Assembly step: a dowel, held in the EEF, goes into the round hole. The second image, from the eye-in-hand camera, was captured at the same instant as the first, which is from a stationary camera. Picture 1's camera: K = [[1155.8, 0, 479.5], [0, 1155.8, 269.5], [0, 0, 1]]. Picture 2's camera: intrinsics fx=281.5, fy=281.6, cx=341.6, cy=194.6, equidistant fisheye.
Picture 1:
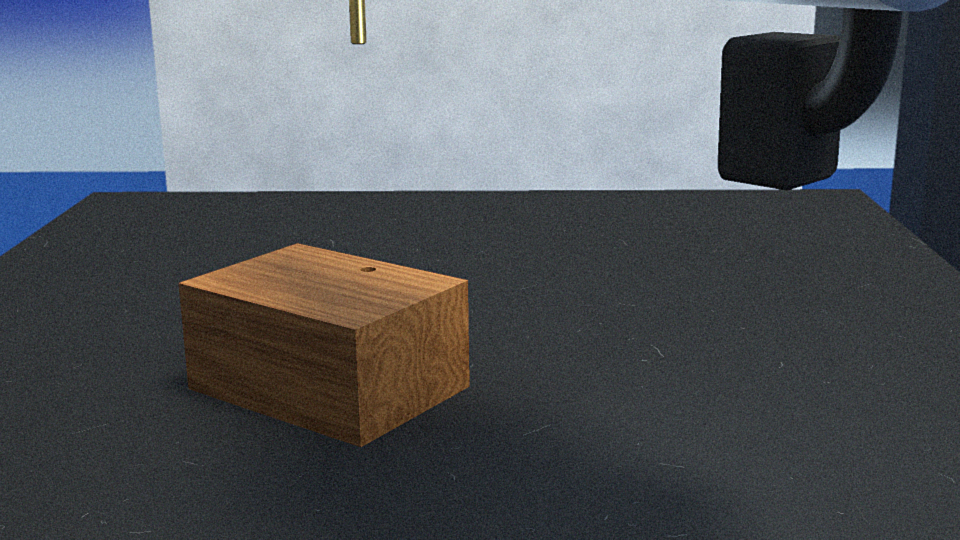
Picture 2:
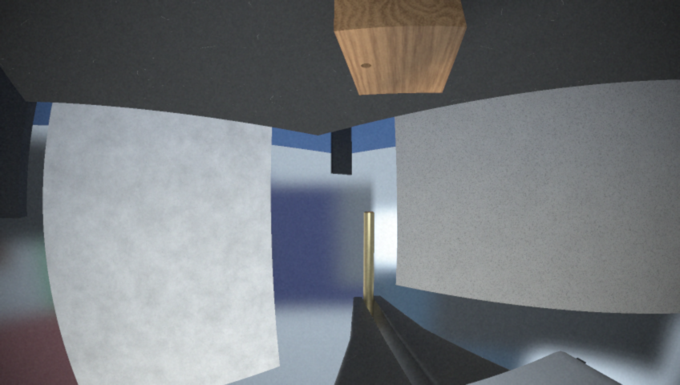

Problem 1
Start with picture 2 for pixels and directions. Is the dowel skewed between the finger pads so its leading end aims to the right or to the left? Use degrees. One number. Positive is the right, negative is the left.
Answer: 0
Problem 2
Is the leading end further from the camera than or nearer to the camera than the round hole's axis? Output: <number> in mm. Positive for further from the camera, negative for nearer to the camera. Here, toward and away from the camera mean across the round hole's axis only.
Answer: 0
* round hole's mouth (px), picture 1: (368,269)
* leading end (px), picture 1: (358,43)
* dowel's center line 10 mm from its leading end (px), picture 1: (357,16)
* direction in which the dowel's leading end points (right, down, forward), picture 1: [0.01, 0.95, 0.30]
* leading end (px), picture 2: (369,211)
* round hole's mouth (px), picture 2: (366,65)
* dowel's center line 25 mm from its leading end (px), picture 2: (368,255)
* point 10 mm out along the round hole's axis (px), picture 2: (366,80)
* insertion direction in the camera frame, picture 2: [-0.01, -1.00, 0.02]
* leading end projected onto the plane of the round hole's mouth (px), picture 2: (366,65)
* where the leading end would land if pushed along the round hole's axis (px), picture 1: (368,269)
